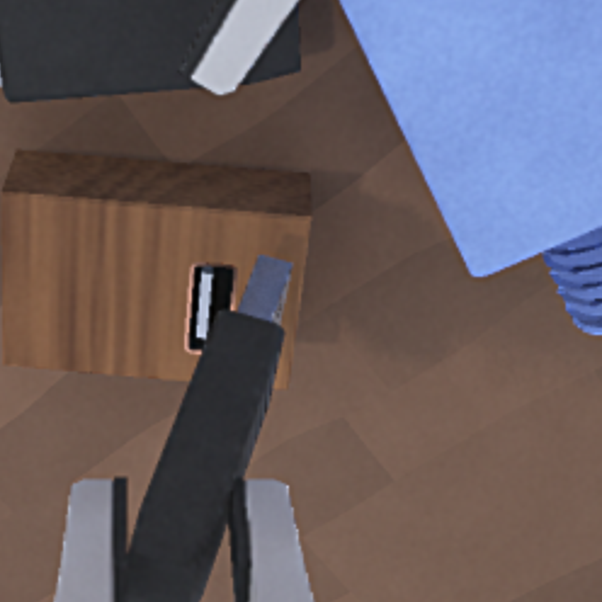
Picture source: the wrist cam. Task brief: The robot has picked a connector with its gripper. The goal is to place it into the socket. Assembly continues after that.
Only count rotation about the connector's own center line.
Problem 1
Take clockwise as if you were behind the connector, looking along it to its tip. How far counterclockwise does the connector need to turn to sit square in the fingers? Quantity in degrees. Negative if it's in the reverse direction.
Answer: 4
